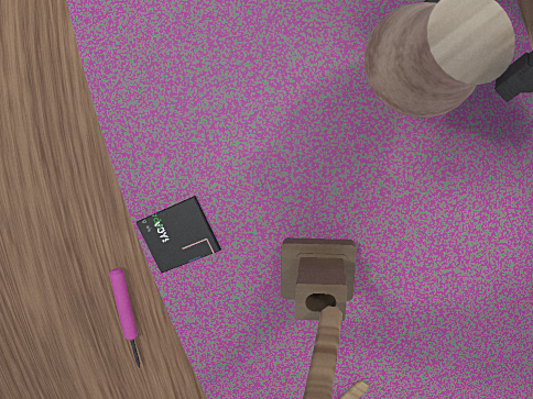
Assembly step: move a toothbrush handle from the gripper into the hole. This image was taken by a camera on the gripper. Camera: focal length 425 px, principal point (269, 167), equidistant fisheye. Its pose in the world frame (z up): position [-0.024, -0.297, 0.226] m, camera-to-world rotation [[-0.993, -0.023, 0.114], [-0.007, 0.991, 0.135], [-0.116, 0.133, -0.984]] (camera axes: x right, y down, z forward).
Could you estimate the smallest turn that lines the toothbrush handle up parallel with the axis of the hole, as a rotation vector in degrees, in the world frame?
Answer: [8, -5, 0]
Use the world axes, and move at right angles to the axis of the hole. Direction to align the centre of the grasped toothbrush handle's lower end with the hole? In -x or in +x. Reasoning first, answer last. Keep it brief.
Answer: Move right ≈ -5.1 mm, along [-1.00, -0.07, 0.00]
Move away from the camera ≈ -0.4 mm, along [-0.07, 1.00, 0.00]
x: -5.1 × -1.0 + -0.4 × -0.07 = 5.1 mm
Final answer: +x
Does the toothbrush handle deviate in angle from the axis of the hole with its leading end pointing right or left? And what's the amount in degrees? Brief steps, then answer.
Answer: Leading end at (332, 309)
50 mm back along its center line: (319, 386)
If it were straight, that would be at (334, 373)
The difference has a component of 15.1 px left
At about 2.92 px/mm, that's 15.1 / 2.92 = 5.2 mm
Its rear end leans asin(5.2 / 50) = 6° that way, so its leading end points right
Final answer: right, 6°
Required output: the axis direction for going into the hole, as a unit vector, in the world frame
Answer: [0.00, 0.00, -1.00]
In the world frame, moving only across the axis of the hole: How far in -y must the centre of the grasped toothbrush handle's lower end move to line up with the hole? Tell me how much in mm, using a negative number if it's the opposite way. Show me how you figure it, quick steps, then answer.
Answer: Move right ≈ -5.1 mm, along [-1.00, -0.07, 0.00]
Move away from the camera ≈ -0.4 mm, along [-0.07, 1.00, 0.00]
y: -5.1 × -0.07 + -0.4 × 1.0 = 0.0 mm
Final answer: 0.0
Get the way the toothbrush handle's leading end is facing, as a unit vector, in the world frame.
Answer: [-0.10, -0.13, -0.99]
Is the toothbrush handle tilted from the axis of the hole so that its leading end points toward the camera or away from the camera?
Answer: toward
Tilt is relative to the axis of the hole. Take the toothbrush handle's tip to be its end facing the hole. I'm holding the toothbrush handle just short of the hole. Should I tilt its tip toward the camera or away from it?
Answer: Away from the camera.
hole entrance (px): (320, 302)
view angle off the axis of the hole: 26°
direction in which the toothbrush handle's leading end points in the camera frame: [0.21, -0.26, 0.94]
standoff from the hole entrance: 6.0 mm
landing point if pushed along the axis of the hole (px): (331, 303)
